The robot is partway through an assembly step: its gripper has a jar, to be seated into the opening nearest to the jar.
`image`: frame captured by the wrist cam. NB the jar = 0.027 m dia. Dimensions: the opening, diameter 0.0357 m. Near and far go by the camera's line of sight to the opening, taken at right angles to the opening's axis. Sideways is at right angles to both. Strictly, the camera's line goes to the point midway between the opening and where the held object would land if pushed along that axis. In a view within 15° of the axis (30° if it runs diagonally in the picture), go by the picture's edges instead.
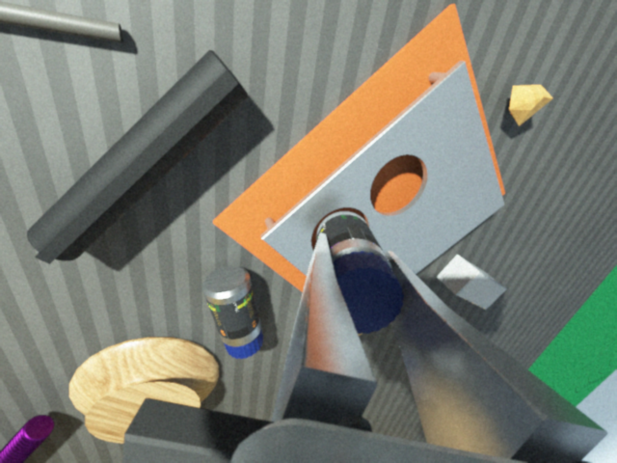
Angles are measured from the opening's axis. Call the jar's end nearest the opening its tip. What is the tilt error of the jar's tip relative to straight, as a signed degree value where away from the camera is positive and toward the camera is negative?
+19°
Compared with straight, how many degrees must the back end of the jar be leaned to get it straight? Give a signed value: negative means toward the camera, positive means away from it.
+19°
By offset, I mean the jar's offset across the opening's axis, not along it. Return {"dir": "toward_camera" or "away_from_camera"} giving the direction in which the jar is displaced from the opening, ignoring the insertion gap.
{"dir": "toward_camera"}
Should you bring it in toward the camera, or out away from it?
Out away from it
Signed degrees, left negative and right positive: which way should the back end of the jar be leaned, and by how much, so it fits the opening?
+8°
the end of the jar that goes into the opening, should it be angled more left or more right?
left
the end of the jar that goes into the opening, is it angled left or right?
right
